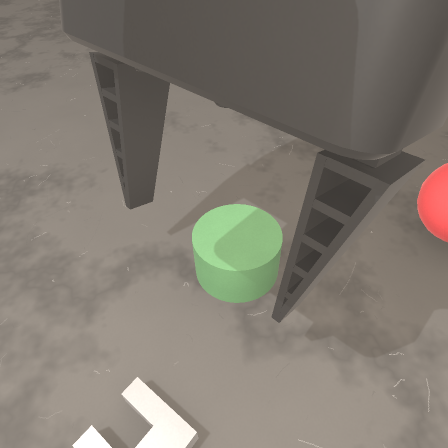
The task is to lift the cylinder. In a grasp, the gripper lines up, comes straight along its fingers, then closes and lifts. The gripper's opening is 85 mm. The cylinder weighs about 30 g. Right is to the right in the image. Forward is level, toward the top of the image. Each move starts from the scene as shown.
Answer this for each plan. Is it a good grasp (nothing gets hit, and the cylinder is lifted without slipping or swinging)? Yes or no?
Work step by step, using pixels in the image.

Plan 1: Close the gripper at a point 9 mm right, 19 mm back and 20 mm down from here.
Open fingertips: (160, 260) and (305, 380)
Their height above the table: 7 mm
Way in: clear.
The fingers overlap it by 20 mm from their tips.
They only catch its edge, so the first finger pushes it aside.
Answer: No

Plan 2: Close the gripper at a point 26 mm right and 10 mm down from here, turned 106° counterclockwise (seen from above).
Open fingertips: (217, 341) and (293, 205)
Their height above the table: 18 mm
Way in: clear.
The fingers overlap it by 9 mm from their tips.
Width at the pads: 39 mm
Once gripped, the pads press on it about 15° from head-on.
Weight: about 30 g
Center of mass: (236, 251)
The pads can hold that.
Answer: Yes

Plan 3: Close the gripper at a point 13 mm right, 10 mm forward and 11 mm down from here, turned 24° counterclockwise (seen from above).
Open fingertips: (152, 228) and (324, 272)
Their height above the table: 16 mm
Way in: clear.
The fingers overlap it by 10 mm from their tips.
Width at the pads: 41 mm
Once gripped, the pads press on it head-on.
Weight: about 30 g
Center of mass: (236, 251)
The pads can hold that.
Answer: Yes

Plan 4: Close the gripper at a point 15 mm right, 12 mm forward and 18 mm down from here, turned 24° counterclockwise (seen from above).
Open fingertips: (158, 234) and (324, 277)
Their height above the table: 10 mm
Way in: clear.
The fingers overlap it by 17 mm from their tips.
Width at the pads: 41 mm
Once gripped, the pads press on it head-on.
Weight: about 30 g
Center of mass: (236, 251)
The pads can hold that.
Answer: Yes

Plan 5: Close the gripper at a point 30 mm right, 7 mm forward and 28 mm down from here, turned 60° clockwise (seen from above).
Open fingertips: (251, 356) and (276, 217)
Their height above the table: -1 mm
Way in: a finger hits the table at (288, 215).
Answer: No

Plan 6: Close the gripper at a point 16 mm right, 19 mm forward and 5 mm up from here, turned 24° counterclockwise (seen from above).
Open fingertips: (154, 192) and (331, 232)
Their height above the table: 32 mm
Way in: clear.
Between the pads: nothing. They close 6 mm short of it.
Answer: No

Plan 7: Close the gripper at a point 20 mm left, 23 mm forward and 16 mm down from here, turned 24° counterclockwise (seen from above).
Open fingertips: (96, 218) and (247, 257)
Their height above the table: 11 mm
Way in: a finger hits the cylinder at (259, 225).
Answer: No
